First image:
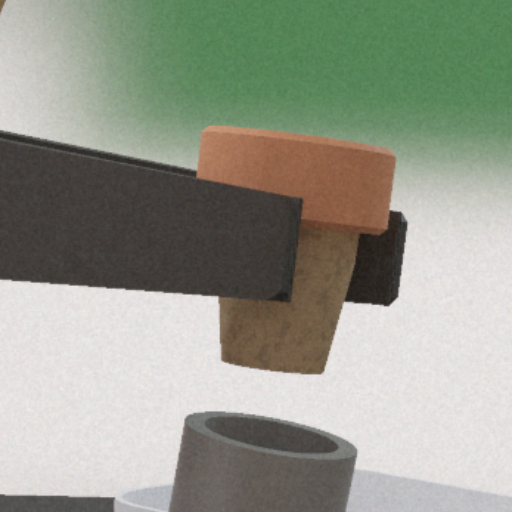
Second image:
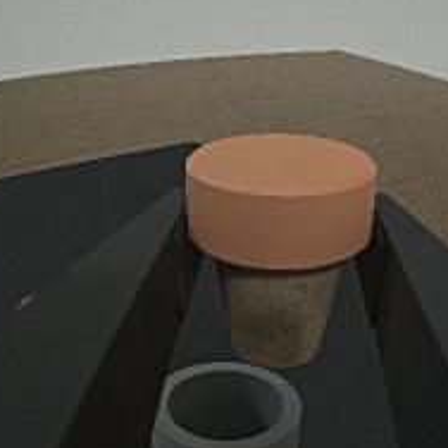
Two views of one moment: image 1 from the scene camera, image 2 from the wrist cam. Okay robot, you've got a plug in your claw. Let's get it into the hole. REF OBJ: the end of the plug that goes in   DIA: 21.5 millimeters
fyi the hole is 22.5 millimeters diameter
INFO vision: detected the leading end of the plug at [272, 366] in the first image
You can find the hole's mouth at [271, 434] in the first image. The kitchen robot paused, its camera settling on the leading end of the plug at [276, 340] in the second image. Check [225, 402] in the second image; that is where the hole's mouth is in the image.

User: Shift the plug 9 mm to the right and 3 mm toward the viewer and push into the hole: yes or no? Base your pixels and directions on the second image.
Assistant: No. That move goes the wrong way. Tilt the plug's rear end 5° away from the viewer, pivoting on its leading end. Move the plug 9 mm to the left and 3 mm toward the viewer. Then slide it straight in.
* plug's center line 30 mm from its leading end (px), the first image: [295, 172]
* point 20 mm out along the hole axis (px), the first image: [293, 315]
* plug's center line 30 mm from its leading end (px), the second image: [280, 187]
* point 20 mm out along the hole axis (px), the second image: [226, 311]
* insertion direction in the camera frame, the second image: [-0.05, 0.96, 0.28]
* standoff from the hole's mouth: 13 mm
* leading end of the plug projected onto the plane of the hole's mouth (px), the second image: [273, 395]
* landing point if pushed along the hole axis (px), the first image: [257, 444]
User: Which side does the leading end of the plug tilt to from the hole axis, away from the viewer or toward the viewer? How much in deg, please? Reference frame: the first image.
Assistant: toward, 4°
